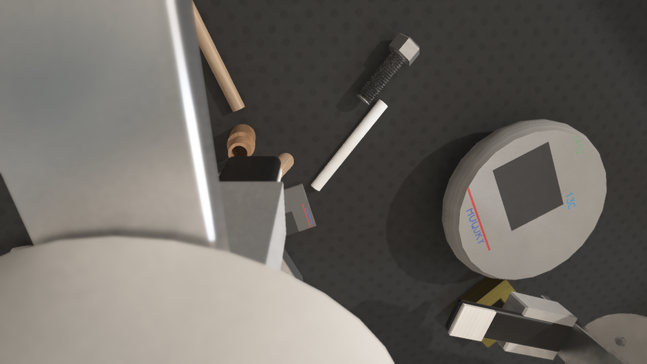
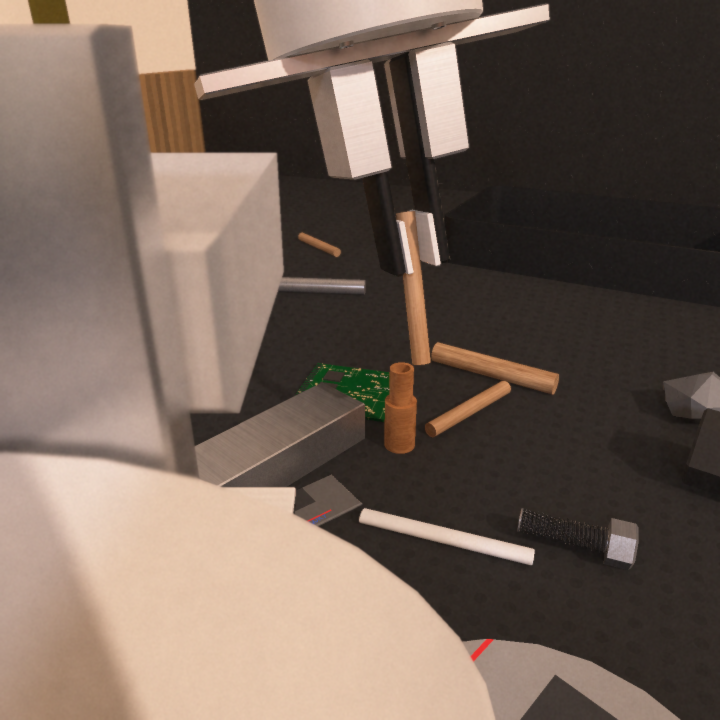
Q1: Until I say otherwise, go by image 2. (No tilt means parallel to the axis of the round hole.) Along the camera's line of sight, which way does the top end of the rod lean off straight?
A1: Away from the camera

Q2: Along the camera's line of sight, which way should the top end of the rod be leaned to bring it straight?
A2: Toward the camera

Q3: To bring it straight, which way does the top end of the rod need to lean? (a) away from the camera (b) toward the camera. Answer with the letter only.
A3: b

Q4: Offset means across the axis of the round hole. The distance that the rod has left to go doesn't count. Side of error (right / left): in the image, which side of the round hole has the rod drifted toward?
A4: Right

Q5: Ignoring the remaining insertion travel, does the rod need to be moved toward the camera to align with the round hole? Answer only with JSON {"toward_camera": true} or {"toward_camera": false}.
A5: {"toward_camera": false}

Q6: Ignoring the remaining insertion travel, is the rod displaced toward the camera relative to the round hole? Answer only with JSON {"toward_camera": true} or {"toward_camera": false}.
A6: {"toward_camera": true}

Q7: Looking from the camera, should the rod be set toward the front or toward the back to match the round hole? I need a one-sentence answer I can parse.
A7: It should be set toward the back.

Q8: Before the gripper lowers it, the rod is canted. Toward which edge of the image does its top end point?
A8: Left

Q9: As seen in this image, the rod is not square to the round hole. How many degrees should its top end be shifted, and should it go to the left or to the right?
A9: 8 degrees, to the right
